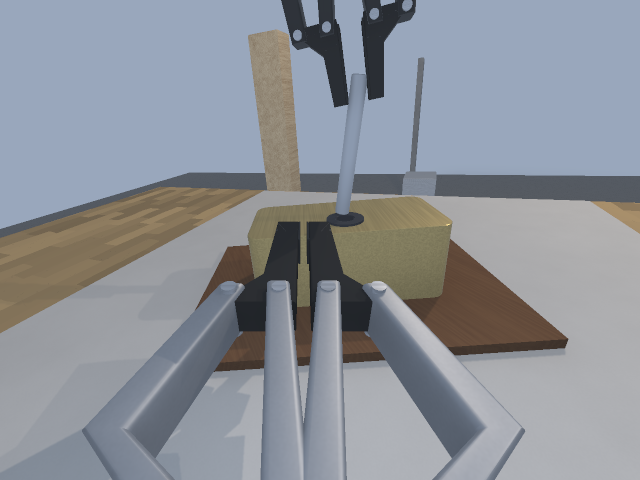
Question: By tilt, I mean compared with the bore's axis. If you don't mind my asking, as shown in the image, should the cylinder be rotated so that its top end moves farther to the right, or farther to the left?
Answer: Its top end should move 8° farther to the left.
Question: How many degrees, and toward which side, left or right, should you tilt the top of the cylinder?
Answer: 8 degrees, left
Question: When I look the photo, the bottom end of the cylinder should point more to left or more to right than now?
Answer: right
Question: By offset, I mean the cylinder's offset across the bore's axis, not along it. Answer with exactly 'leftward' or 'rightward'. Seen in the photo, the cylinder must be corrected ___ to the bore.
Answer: rightward
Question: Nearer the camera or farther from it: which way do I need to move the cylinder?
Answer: Nearer the camera.
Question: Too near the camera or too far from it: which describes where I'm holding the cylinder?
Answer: Too far from it.
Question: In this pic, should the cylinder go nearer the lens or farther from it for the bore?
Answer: Nearer
